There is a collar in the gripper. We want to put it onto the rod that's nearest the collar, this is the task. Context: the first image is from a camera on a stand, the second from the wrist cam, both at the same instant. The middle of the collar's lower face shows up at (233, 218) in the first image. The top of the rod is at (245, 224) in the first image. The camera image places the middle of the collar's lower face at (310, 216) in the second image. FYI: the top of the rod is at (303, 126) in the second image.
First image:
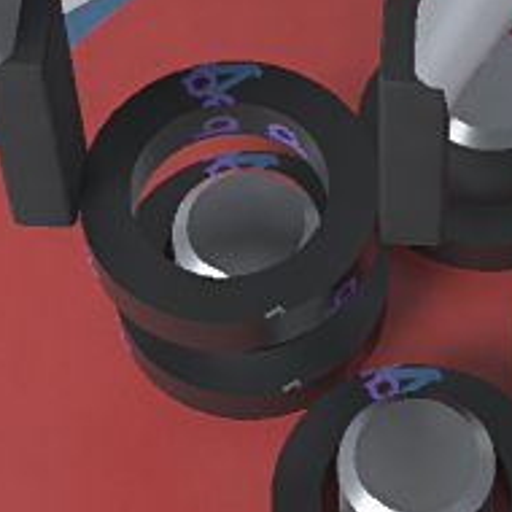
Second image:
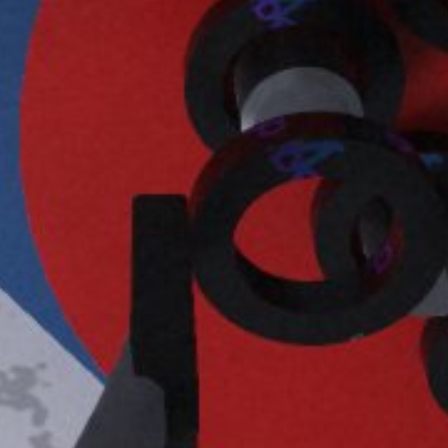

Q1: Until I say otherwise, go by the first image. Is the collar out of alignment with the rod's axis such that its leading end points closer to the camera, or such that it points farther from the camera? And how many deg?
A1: 0 degrees
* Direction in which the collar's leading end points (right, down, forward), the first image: [0.02, 0.59, 0.81]
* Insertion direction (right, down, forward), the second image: [0.06, -0.47, 0.88]
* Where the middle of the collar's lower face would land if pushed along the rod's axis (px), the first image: (238, 273)
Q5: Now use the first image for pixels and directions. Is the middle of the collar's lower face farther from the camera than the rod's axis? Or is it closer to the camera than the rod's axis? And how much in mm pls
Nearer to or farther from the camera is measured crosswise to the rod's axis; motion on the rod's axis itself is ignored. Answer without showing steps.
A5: Closer, 7.2 mm
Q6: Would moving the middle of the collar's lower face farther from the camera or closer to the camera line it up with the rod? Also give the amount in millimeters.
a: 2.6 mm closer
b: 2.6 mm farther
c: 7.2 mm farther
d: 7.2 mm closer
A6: c
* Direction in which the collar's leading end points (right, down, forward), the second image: [0.07, -0.47, 0.88]
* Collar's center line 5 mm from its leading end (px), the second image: (314, 236)
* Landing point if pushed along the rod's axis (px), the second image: (298, 164)
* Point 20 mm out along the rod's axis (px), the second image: (320, 196)
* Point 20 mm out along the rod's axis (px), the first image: (238, 148)
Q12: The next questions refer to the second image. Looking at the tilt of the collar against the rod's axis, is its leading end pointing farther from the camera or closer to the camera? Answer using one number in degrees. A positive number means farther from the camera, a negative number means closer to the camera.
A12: 0
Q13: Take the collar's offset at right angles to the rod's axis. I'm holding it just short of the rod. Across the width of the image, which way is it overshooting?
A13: To the left.
